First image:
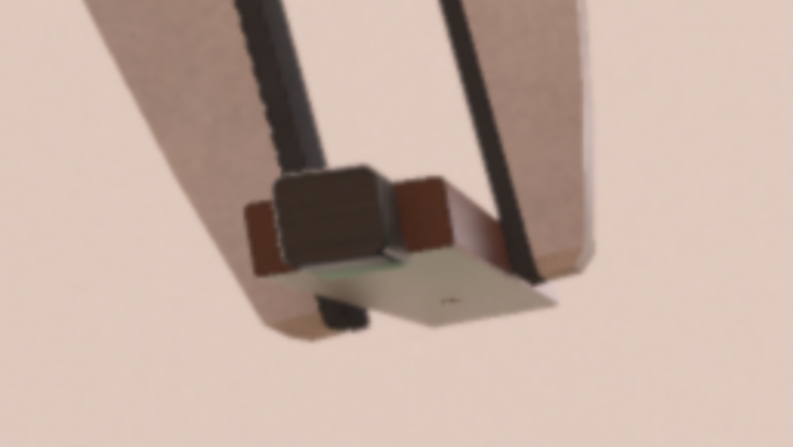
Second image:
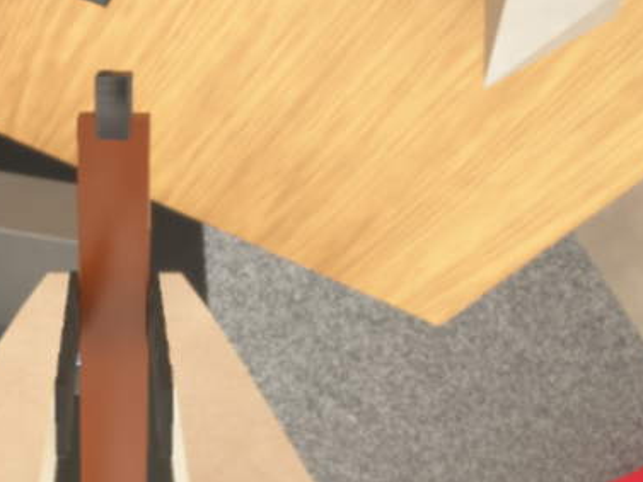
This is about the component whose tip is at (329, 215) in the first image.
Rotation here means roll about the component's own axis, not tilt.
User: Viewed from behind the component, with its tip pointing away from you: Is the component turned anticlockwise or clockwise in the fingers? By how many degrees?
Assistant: 5° anticlockwise
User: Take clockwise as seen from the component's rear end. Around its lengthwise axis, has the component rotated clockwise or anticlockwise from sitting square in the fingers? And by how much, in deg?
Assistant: 5° anticlockwise
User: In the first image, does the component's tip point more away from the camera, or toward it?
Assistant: Toward
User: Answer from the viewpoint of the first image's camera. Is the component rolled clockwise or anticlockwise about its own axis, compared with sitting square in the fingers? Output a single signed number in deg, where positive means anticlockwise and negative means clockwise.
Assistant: -5
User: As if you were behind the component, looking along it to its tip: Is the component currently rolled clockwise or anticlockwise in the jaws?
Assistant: Anticlockwise
